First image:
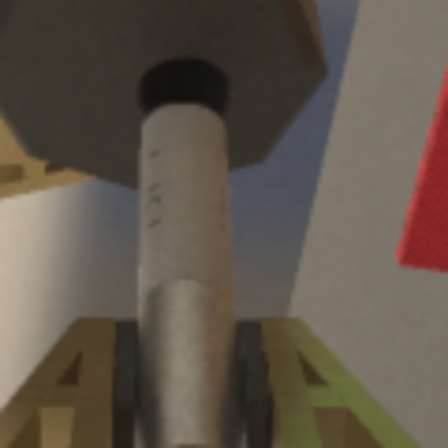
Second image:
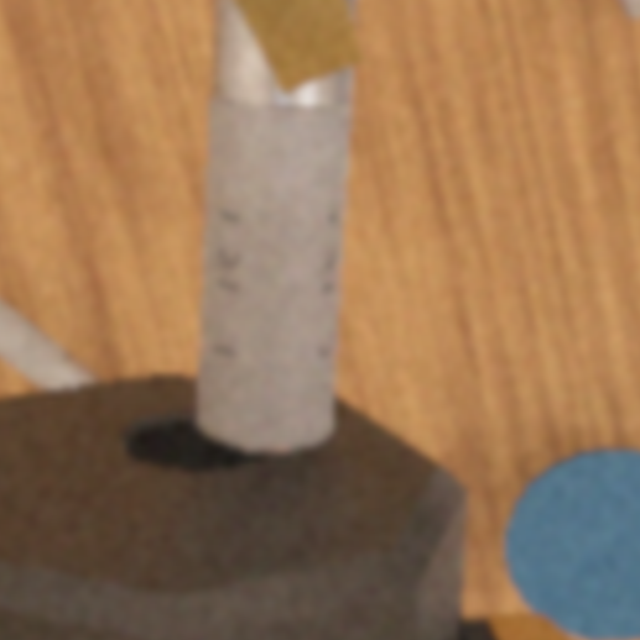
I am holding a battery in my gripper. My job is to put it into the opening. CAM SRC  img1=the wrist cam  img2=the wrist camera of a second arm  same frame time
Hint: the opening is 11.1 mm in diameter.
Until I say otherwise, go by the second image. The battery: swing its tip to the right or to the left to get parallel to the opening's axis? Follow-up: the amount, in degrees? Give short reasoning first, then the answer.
Tip at (263, 427)
20 mm back along its center line: (276, 172)
If it were straight, that would be at (266, 173)
The difference has a component of 10.5 px to the right
At about 13.41 px/mm, that's 10.5 / 13.41 = 0.8 mm
Its rear end leans asin(0.8 / 20) = 2° that way, so its tip points to the left
=> 2 deg right

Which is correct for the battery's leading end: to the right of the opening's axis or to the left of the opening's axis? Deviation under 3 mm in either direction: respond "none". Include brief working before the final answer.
Tip at (263, 427), opening at (195, 439)
Gap along the axis ≈ 1.0 mm
Pushed straight in, it lands at (263, 439)
Its miss has a component of 68.6 px to the right
Scale that way ≈ 12.89 px/mm
Offset = 68.6 / 12.89 = 5.3 mm
=> Right
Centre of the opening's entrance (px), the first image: (185, 93)
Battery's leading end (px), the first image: (183, 130)
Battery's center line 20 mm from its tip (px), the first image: (186, 263)
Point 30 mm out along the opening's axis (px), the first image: (188, 296)
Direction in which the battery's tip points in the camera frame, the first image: [0.01, -0.65, 0.76]
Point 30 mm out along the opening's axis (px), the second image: (194, 53)
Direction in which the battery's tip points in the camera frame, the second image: [-0.03, 0.98, 0.20]
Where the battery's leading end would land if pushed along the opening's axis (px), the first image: (183, 125)

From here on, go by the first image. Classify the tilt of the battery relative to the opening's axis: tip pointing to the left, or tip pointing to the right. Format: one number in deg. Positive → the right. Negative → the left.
0

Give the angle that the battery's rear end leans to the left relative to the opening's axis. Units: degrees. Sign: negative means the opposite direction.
0
